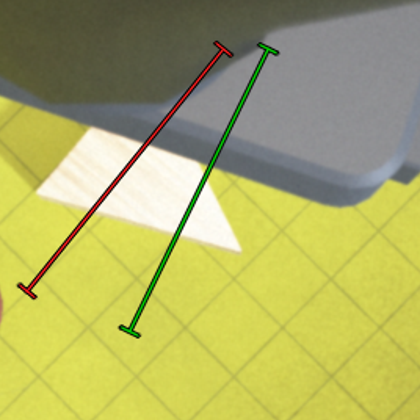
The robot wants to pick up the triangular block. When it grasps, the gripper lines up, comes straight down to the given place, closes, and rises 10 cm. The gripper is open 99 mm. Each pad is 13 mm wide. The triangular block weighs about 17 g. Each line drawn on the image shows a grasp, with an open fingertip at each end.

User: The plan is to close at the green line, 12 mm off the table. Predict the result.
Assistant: It's held firmly, and lifts cleanly.
